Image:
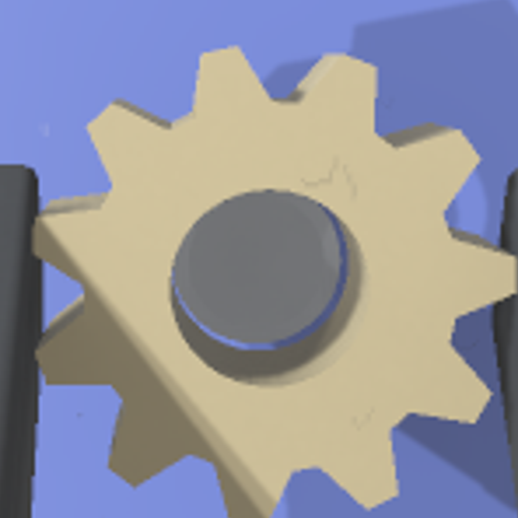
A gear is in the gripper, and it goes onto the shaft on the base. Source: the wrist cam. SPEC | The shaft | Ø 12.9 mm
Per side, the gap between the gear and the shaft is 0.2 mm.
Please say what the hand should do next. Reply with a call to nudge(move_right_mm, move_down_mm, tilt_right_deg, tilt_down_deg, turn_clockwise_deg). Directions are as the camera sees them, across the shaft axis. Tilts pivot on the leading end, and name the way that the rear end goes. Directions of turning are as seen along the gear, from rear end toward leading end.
nudge(-0.1, 0.1, 0, 0, 0)

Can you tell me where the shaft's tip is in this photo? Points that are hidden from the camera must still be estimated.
[256, 261]

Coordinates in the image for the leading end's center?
[259, 262]

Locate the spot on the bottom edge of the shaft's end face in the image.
[255, 328]

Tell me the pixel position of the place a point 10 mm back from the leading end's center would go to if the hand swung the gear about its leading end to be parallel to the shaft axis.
[264, 275]

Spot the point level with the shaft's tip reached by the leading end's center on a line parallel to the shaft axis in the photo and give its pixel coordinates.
[258, 260]

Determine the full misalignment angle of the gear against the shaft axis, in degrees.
0
